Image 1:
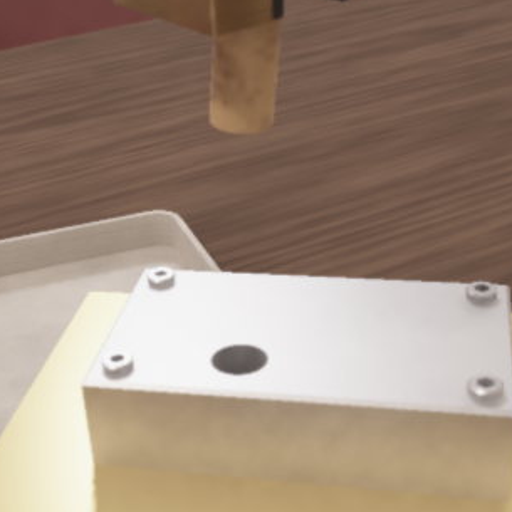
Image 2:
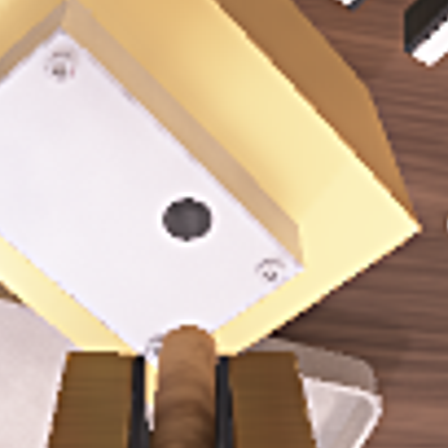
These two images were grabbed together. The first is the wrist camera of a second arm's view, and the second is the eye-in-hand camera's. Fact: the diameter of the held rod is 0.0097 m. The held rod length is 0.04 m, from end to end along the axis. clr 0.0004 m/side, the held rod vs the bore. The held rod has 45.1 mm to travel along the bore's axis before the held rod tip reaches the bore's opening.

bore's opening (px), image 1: (239, 359)
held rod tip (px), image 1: (241, 120)
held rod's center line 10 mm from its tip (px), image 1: (245, 56)
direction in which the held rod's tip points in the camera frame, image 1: [-0.03, 0.80, 0.59]
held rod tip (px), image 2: (188, 349)
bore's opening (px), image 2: (187, 219)
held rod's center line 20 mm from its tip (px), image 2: (183, 423)
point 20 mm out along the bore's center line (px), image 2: (188, 277)
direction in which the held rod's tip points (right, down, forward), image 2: [0.04, -0.39, 0.92]
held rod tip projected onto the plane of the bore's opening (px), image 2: (187, 205)
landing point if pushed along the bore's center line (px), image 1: (251, 367)
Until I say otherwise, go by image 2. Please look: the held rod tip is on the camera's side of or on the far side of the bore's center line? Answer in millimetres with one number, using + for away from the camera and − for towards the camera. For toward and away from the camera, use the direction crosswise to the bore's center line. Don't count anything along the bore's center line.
-3
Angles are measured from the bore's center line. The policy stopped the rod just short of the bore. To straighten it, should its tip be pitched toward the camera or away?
Its tip should be pitched toward the camera.
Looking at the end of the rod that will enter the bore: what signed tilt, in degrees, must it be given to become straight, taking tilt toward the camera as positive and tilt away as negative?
6.4°
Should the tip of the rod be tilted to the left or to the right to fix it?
The tip should be tilted to the left.
